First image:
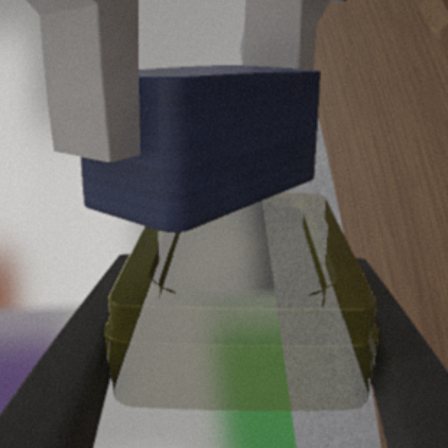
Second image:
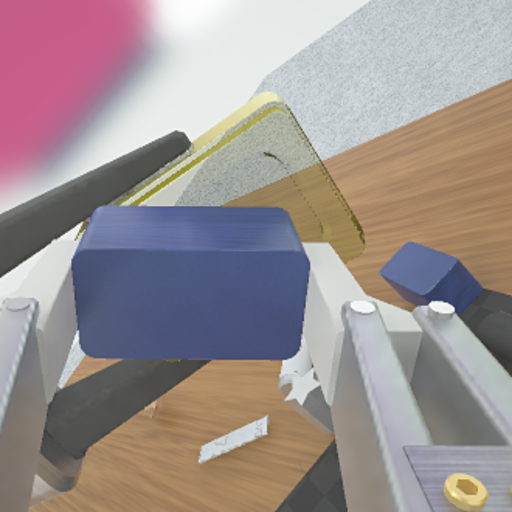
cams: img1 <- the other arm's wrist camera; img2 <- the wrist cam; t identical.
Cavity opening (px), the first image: (243, 233)
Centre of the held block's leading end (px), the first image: (208, 189)
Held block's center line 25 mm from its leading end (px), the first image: (209, 84)
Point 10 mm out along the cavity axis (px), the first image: (244, 195)
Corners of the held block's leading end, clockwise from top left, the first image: (75, 205), (228, 160), (320, 178), (176, 237)
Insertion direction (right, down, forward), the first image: [-0.03, 0.91, 0.40]
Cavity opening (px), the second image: (218, 251)
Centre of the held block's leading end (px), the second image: (190, 257)
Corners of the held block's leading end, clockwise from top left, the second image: (90, 205), (292, 207), (282, 304), (98, 302)
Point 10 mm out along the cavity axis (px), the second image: (220, 266)
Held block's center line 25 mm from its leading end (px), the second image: (190, 300)
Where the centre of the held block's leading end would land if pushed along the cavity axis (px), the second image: (191, 239)
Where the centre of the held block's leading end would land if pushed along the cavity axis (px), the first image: (208, 239)
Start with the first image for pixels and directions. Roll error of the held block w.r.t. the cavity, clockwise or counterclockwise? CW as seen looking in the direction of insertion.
Clockwise
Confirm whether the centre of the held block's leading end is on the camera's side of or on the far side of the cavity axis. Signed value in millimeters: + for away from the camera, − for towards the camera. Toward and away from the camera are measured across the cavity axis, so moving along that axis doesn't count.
-4.3
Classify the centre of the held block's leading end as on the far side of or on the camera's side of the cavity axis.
Camera's side
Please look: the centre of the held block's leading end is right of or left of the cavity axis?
Left
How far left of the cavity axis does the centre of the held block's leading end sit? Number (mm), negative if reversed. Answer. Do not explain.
+8.6
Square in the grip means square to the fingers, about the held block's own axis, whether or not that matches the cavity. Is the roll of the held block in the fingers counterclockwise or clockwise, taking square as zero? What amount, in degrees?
0 degrees
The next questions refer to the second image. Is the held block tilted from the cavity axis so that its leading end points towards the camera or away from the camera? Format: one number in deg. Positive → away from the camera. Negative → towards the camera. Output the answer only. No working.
0
